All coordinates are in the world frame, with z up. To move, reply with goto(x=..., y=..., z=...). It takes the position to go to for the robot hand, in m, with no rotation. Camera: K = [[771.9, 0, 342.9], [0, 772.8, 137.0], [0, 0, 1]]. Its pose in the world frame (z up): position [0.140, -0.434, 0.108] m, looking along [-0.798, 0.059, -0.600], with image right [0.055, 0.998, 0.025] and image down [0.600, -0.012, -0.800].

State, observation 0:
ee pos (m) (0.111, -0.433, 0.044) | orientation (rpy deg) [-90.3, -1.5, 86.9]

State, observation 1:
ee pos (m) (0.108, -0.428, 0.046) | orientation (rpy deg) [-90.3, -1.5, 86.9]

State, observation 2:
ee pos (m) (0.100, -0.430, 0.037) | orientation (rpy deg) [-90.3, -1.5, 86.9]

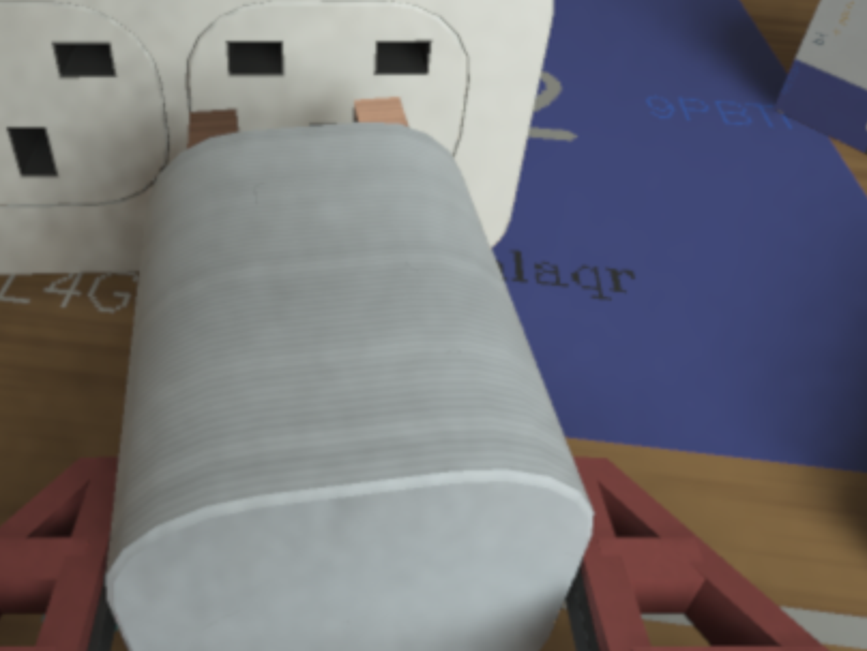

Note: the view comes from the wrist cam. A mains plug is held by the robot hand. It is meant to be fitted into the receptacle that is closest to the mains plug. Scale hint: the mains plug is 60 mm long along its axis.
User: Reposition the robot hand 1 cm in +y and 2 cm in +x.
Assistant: goto(x=0.120, y=-0.420, z=0.037)

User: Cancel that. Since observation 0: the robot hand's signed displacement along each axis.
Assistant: (-0.011, 0.003, -0.007)

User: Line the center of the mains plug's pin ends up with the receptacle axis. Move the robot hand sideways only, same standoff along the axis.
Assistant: goto(x=0.100, y=-0.425, z=0.038)
